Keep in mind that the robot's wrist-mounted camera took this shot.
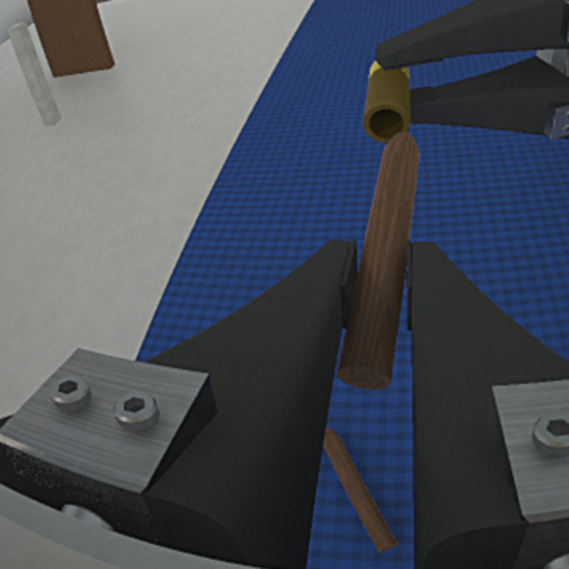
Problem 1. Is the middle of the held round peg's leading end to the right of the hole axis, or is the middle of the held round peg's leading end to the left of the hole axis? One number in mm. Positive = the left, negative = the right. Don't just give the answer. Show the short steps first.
Leading end at (403, 140), hole at (386, 124)
Gap along the axis ≈ 10.5 mm
Pushed straight in, it lands at (403, 123)
Its miss has a component of 17.4 px to the right
Scale that way ≈ 2.86 px/mm
Offset = 17.4 / 2.86 = 6.1 mm
Answer: -6.1
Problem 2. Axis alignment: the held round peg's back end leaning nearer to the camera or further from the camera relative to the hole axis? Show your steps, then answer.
If it were straight, the held round peg would be seen about 34° from end-on
It's seen about 37° from end-on
Its back end leans 37 - 34 = 3° further from the camera, so its leading end points nearer to the camera
Answer: Further
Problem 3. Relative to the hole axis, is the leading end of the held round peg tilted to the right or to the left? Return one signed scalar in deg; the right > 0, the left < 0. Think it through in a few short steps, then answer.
Leading end at (403, 140)
50 mm back along its center line: (384, 257)
If it were straight, that would be at (403, 251)
The difference has a component of 18.8 px to the left
At about 3.99 px/mm, that's 18.8 / 3.99 = 4.7 mm
Its back end leans asin(4.7 / 50) = 5° that way, so its leading end points to the right
Answer: 5
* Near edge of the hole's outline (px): (386, 108)
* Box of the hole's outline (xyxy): [368, 108, 403, 138]
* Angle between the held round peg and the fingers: 26°
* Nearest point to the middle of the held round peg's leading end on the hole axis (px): (385, 140)
